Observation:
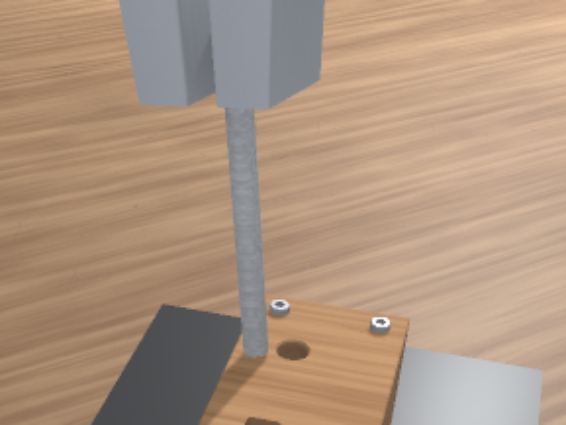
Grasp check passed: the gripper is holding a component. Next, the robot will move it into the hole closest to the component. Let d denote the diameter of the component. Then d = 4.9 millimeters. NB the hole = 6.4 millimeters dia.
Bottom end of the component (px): (256, 351)
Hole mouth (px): (292, 349)
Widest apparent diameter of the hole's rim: 32 px
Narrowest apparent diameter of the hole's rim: 18 px
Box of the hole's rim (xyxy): [276, 340, 308, 359]
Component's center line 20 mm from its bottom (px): (248, 246)
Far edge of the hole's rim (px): (293, 340)
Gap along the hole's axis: 0.6 mm
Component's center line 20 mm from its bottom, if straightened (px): (260, 253)
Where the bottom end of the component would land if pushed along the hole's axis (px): (256, 354)
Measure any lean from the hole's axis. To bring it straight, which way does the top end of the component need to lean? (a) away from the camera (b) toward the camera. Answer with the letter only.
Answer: b
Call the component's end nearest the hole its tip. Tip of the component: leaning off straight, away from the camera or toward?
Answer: Toward
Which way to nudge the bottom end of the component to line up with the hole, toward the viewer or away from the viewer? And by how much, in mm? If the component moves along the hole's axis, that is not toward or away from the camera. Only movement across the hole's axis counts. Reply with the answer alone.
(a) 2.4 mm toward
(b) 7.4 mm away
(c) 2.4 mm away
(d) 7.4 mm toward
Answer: c
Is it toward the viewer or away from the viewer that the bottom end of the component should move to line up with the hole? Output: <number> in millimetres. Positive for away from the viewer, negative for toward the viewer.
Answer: +2.4
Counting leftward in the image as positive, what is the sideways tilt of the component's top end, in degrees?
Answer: 6°
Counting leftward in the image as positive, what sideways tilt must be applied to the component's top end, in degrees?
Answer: -6°
